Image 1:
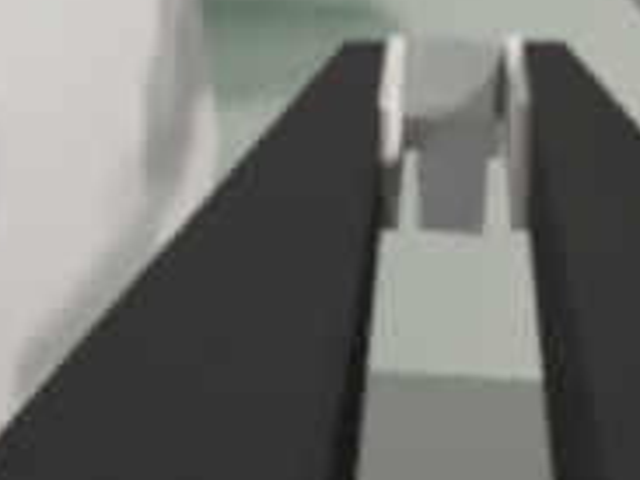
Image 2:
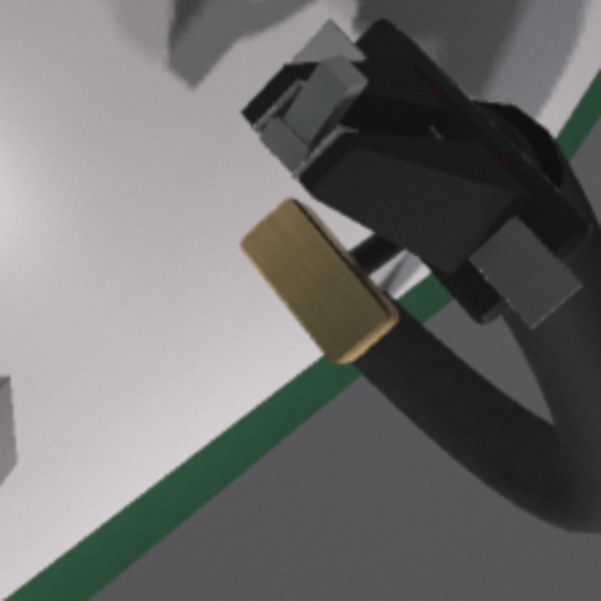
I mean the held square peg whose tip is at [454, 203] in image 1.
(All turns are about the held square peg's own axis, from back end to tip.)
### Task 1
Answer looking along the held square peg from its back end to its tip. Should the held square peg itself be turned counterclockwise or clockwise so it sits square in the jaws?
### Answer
counterclockwise

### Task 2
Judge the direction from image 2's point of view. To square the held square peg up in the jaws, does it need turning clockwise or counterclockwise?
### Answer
clockwise
